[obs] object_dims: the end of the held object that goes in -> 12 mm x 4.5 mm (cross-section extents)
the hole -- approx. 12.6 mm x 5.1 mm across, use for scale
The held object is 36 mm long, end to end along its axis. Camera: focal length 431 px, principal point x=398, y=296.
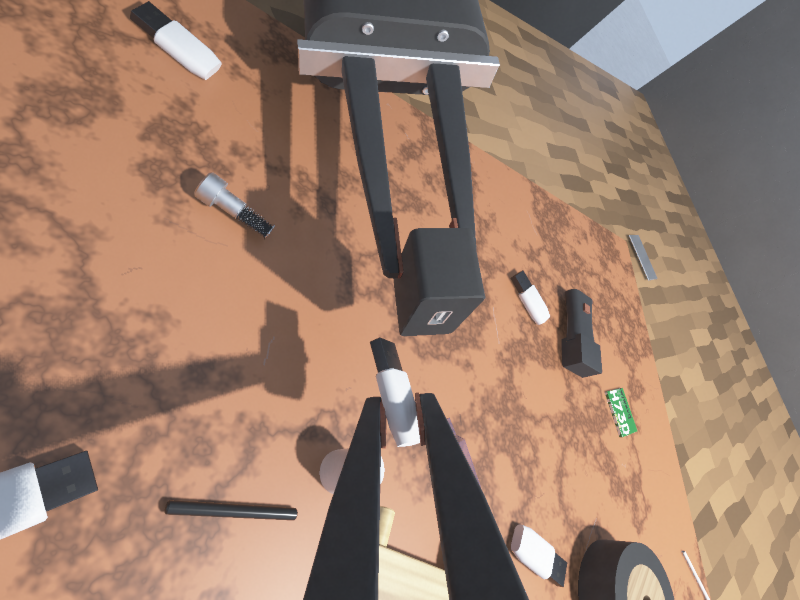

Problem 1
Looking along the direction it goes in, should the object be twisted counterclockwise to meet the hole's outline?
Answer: No.
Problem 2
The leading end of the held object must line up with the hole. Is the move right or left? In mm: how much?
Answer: right, 21.6 mm
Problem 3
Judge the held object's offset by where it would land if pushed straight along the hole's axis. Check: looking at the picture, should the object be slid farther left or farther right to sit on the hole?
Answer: Farther right
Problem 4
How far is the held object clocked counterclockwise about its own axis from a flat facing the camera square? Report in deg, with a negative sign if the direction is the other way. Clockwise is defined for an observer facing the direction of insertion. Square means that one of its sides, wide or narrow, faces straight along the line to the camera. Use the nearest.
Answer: 23
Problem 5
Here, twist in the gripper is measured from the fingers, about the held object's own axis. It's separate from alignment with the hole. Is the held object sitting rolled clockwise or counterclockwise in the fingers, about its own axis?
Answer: counterclockwise
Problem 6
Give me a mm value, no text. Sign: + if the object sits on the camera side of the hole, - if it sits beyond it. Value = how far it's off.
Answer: -1.7
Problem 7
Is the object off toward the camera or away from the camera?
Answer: away from the camera
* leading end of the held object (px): x=382, y=342
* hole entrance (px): x=439, y=318
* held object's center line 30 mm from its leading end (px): x=405, y=424
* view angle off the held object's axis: 71 degrees
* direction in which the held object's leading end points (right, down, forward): [-0.27, -0.87, 0.40]
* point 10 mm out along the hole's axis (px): x=443, y=344
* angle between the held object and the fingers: 52 degrees
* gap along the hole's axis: 5.9 mm
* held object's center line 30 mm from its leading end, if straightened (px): x=390, y=428
